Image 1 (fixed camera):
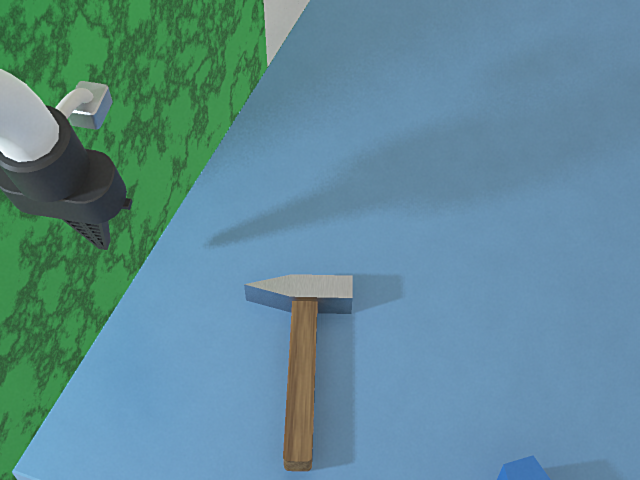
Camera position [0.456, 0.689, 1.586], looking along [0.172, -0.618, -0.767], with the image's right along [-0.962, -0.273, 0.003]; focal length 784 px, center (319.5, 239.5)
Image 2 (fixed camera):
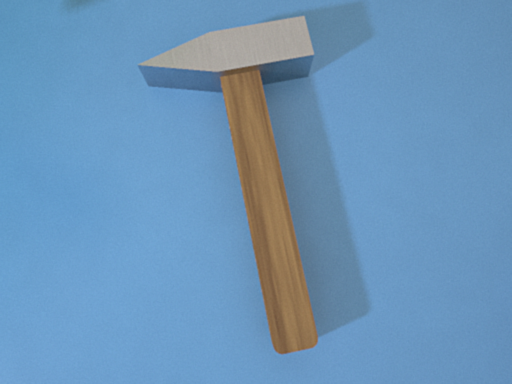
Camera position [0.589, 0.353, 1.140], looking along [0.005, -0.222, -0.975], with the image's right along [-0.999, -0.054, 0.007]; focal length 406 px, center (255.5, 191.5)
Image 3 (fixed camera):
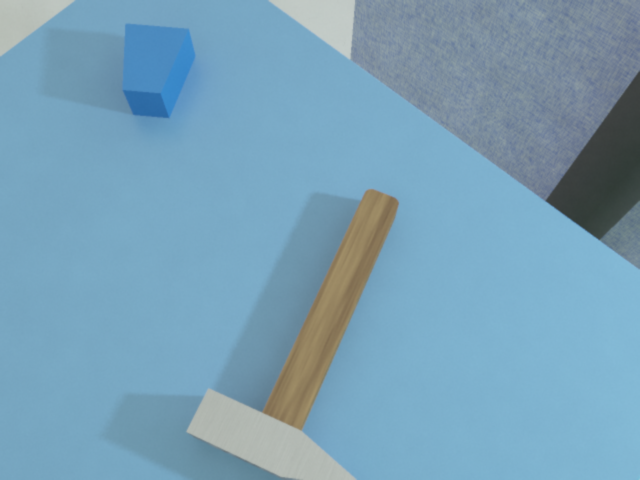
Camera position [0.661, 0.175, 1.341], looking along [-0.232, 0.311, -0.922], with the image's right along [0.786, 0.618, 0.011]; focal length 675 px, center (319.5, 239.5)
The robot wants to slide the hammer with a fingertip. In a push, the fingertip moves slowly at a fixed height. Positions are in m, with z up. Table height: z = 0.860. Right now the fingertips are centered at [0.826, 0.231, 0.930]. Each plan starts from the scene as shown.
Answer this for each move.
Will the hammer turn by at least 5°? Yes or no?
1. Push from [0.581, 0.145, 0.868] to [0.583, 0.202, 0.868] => Yes
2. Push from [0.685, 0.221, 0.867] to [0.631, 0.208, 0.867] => Yes
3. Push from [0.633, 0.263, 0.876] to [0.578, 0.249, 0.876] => Yes
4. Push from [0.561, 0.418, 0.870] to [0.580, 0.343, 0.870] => No
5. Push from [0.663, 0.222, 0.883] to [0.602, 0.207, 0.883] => No
